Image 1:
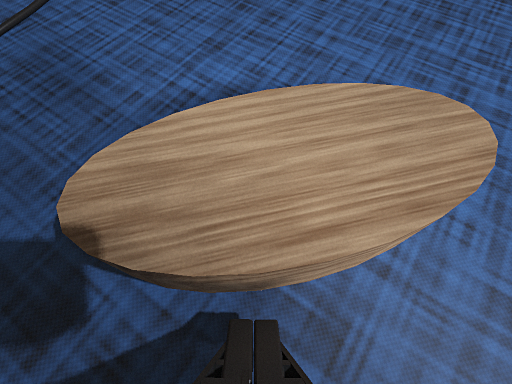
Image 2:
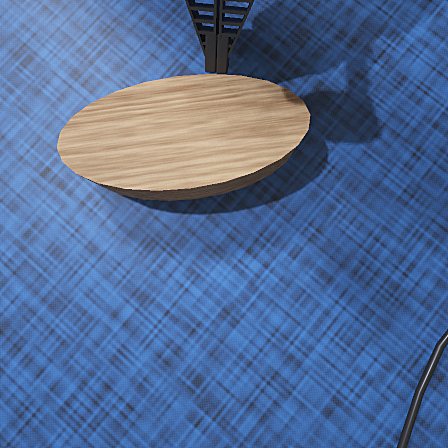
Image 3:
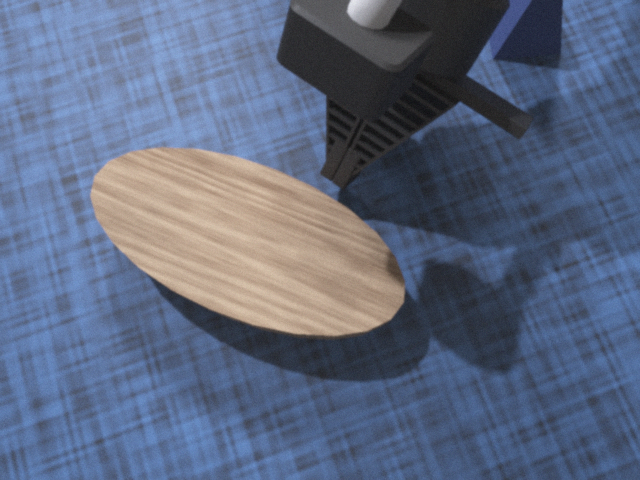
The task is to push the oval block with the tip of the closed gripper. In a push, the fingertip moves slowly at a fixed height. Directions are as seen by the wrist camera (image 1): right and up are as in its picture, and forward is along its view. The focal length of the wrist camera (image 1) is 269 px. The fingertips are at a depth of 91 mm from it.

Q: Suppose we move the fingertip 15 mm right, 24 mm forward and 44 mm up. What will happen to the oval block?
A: It slides along with almost no turn.

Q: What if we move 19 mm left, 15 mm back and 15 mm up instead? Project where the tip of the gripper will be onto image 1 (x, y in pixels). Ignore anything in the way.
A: (185, 321)

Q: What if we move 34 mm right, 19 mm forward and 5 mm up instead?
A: (337, 306)

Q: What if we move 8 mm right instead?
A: (276, 344)

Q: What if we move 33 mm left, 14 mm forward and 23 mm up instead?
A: (169, 265)

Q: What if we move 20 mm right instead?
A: (311, 345)
